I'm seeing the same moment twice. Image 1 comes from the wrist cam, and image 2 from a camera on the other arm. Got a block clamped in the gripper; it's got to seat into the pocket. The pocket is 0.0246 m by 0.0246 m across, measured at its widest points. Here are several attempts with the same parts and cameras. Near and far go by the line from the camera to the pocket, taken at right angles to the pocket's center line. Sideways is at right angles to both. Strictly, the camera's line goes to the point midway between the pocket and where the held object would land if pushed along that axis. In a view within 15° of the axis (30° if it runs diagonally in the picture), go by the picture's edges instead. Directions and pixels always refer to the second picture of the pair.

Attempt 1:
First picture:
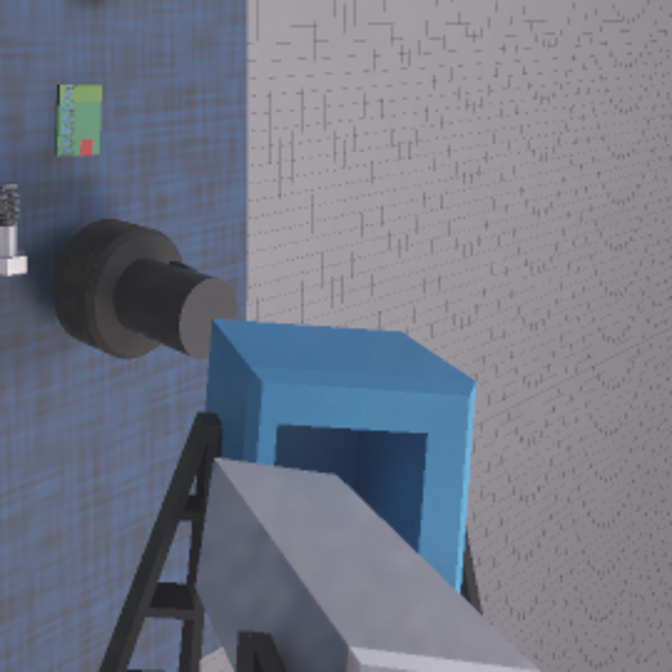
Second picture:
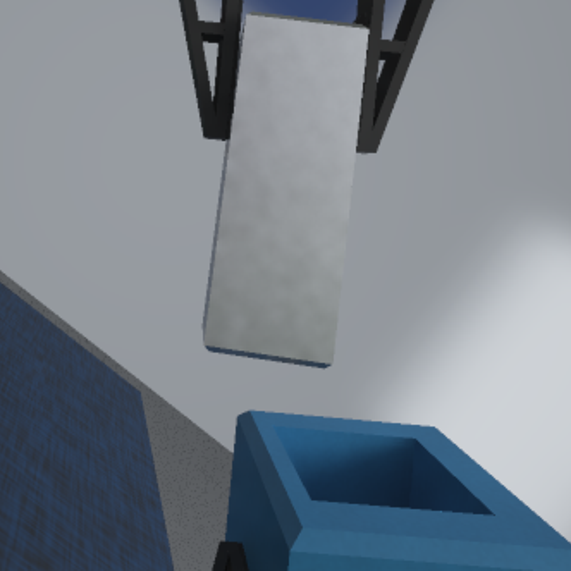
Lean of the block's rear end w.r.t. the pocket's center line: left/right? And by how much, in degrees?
1 degree right
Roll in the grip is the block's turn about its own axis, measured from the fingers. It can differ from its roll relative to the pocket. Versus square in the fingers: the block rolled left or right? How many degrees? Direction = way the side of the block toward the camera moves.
5 degrees left
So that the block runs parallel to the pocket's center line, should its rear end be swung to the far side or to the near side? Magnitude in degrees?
4 degrees to the near side
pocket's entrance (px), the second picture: (370, 465)
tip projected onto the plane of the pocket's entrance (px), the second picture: (251, 447)

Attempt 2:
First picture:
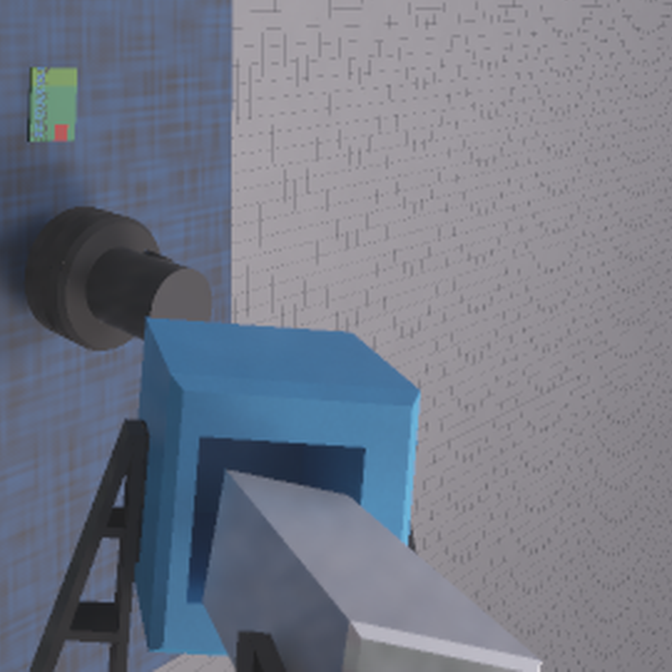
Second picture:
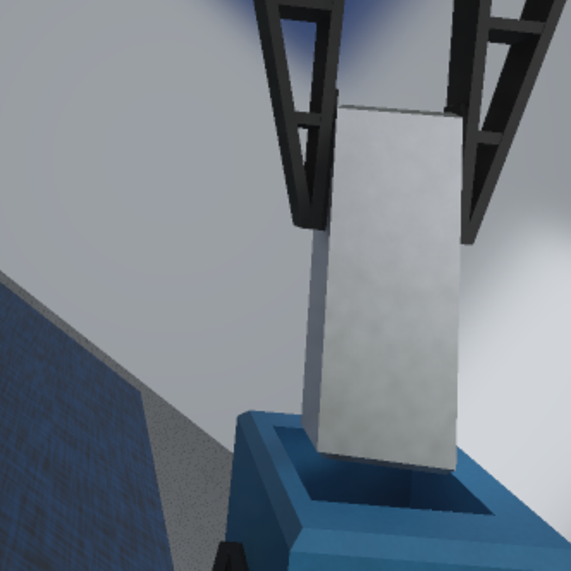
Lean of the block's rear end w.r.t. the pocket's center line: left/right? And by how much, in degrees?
3 degrees left
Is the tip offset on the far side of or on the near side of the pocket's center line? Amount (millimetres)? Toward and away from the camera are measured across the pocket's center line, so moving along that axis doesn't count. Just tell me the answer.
1.8 mm to the near side
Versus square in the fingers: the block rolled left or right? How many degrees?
8 degrees left
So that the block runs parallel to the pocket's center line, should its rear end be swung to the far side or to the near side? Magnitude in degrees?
9 degrees to the near side
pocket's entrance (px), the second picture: (370, 465)
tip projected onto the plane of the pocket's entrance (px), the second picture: (368, 469)

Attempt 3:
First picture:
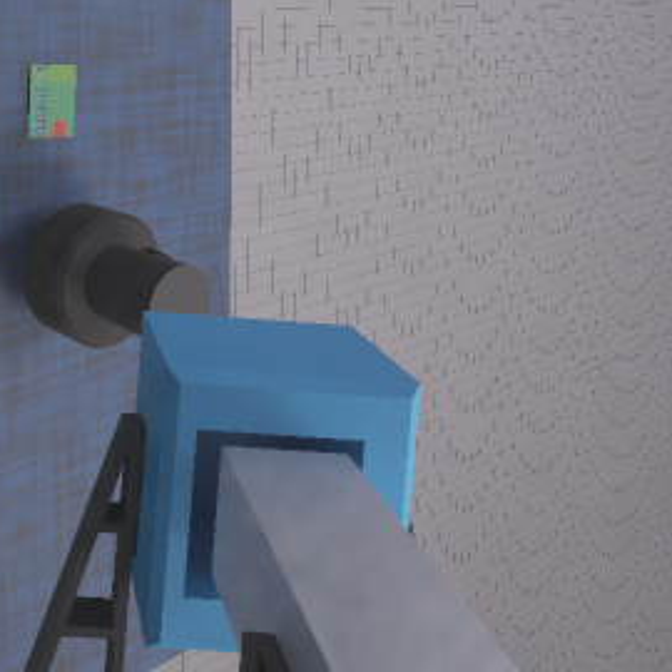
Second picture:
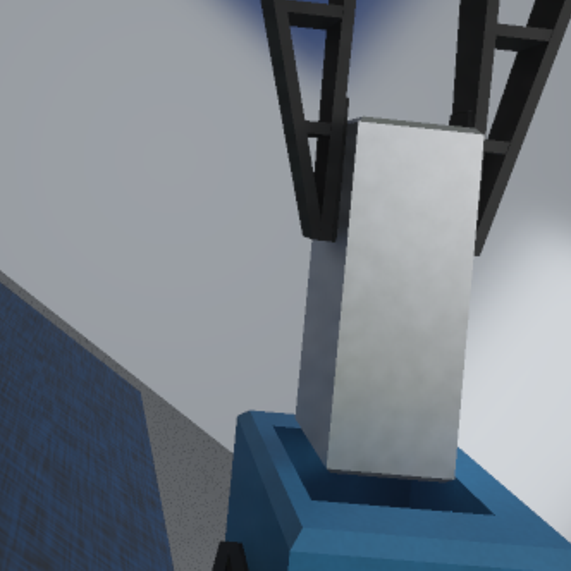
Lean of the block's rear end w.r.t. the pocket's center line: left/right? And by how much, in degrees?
0 degrees
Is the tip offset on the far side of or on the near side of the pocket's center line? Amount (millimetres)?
1.8 mm to the far side
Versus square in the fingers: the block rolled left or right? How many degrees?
0 degrees
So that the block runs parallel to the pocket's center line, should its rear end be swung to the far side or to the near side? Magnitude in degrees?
0 degrees
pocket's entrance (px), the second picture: (370, 465)
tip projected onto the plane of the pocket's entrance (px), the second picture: (366, 459)

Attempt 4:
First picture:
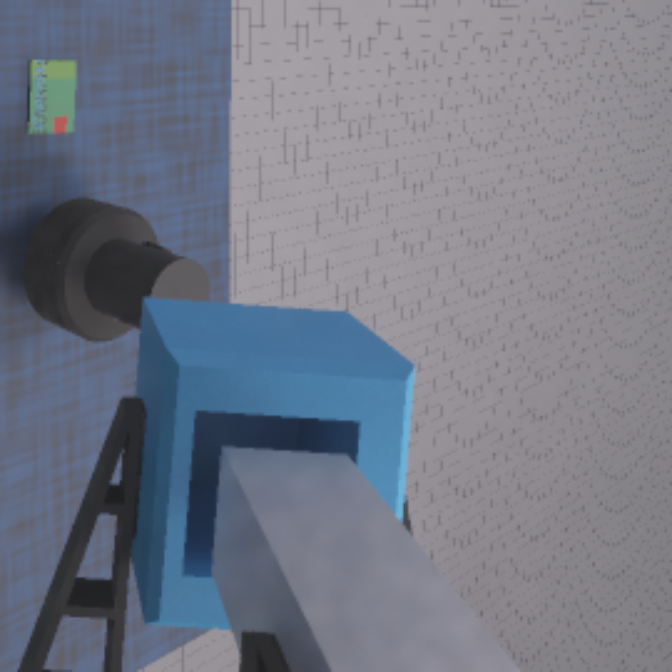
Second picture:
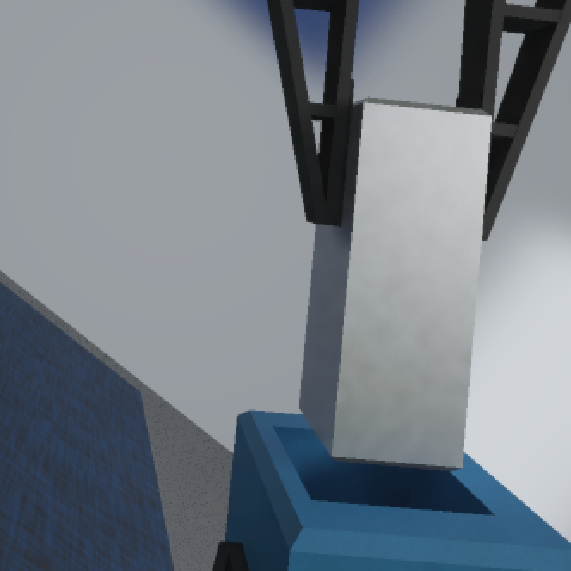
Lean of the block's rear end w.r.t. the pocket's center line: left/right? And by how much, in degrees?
0 degrees
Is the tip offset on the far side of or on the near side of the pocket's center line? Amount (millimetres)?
0.0 mm
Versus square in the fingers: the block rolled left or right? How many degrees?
0 degrees
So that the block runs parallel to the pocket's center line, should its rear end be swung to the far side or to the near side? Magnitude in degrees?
0 degrees
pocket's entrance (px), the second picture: (370, 465)
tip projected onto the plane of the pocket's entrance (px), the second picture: (370, 465)

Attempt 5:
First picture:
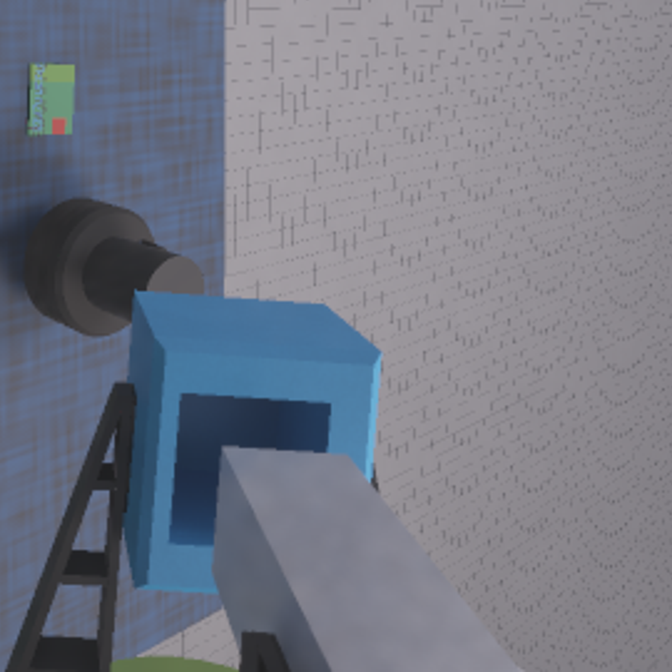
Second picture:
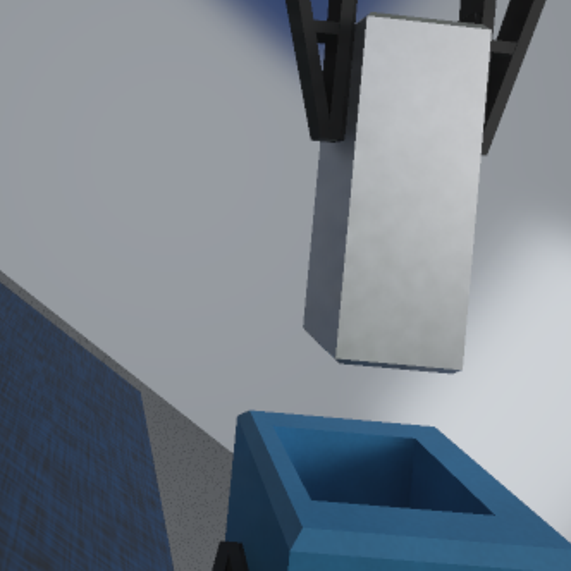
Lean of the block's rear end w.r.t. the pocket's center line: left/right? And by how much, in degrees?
0 degrees
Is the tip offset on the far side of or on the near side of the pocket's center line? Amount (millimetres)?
1.9 mm to the far side
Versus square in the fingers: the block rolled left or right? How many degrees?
0 degrees
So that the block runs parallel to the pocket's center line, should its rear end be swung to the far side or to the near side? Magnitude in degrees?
0 degrees
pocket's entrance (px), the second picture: (370, 465)
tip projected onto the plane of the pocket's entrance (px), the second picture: (365, 459)

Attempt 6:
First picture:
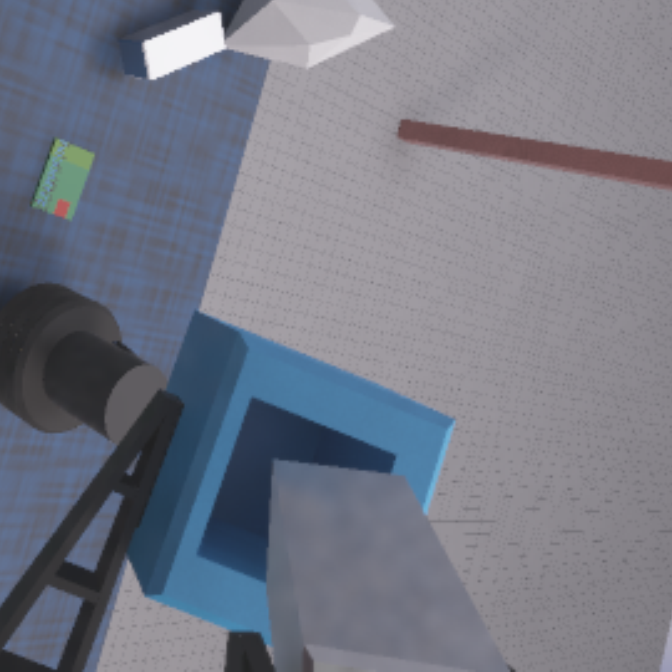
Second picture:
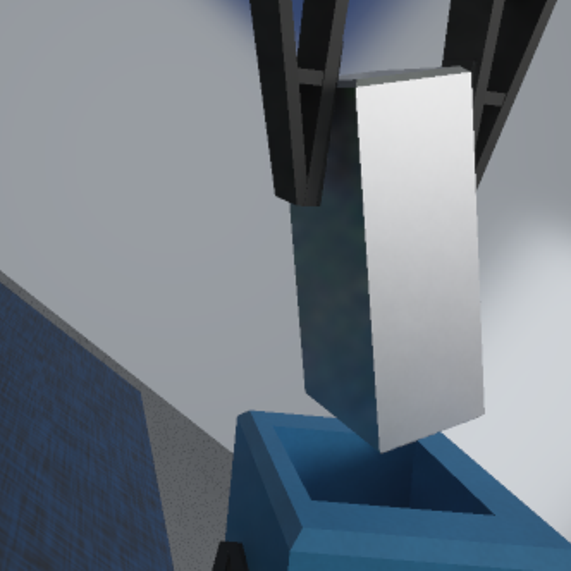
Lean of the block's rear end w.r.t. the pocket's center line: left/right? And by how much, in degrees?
8 degrees left
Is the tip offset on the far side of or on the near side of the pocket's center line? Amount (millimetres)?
1.0 mm to the far side
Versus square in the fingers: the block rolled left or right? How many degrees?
1 degree right
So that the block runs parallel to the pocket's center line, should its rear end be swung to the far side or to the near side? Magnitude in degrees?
14 degrees to the far side
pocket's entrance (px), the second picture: (370, 465)
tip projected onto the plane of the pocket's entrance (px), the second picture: (385, 466)
